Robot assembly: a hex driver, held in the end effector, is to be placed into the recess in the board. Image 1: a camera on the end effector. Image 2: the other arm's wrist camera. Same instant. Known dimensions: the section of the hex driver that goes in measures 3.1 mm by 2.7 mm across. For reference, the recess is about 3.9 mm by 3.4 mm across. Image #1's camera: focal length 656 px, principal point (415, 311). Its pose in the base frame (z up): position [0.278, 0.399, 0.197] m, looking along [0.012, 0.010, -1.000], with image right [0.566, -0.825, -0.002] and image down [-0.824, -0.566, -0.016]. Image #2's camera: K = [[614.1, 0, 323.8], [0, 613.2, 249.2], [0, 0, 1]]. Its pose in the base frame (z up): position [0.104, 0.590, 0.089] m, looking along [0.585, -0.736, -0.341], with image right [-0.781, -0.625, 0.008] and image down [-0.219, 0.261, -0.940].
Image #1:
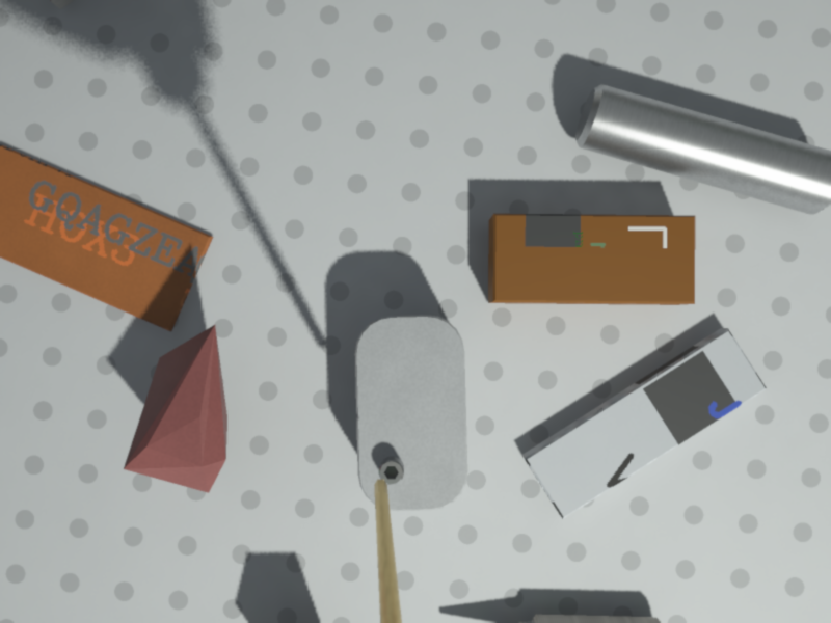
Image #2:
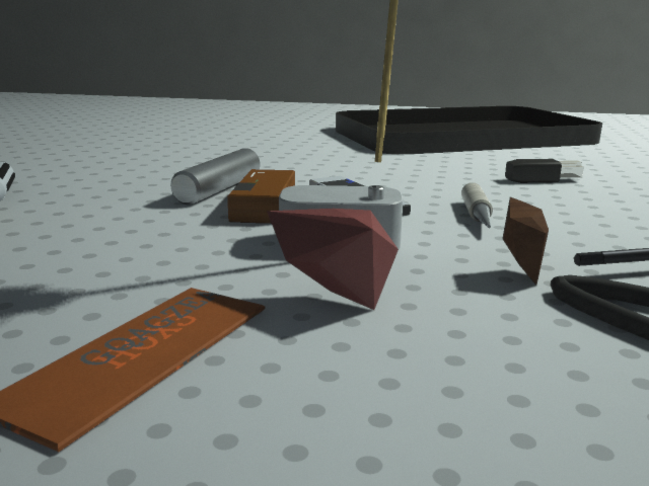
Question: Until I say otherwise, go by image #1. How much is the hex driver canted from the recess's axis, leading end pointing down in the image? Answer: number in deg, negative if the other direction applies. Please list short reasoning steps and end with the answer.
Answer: Leading end at (380, 484)
50 mm back along its center line: (387, 577)
If it were straight, that would be at (364, 559)
The difference has a component of 18.7 px down in the image
At about 6.05 px/mm, that's 18.7 / 6.05 = 3.1 mm
Its back end leans asin(3.1 / 50) = 4° that way, so its leading end points up in the image
So: -4

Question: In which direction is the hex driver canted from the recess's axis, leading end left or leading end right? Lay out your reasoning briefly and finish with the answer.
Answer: Leading end at (380, 484)
50 mm back along its center line: (387, 577)
If it were straight, that would be at (364, 559)
The difference has a component of 23.5 px right
At about 6.02 px/mm, that's 23.5 / 6.02 = 3.9 mm
Its back end leans asin(3.9 / 50) = 4° that way, so its leading end points left
So: Left

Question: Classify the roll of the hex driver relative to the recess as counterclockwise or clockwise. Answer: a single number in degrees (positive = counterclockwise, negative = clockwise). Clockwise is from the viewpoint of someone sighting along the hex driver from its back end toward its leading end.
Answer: -1
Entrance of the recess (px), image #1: (391, 472)
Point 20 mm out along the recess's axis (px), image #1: (387, 492)
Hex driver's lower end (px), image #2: (377, 162)
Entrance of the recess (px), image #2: (376, 186)
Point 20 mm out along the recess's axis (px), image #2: (378, 138)
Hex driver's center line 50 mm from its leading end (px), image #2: (390, 32)
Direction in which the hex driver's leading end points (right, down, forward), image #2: [-0.08, 0.96, 0.27]
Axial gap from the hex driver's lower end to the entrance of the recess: 10.9 mm
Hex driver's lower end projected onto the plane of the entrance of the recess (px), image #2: (376, 188)
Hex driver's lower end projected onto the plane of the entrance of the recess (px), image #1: (382, 473)

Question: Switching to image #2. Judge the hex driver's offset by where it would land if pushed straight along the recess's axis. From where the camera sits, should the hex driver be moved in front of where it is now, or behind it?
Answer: behind

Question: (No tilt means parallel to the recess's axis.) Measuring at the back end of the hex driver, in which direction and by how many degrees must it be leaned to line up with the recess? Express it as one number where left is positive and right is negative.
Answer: +3°

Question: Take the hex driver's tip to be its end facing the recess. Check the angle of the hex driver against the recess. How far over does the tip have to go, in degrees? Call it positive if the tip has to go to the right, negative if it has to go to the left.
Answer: +3°
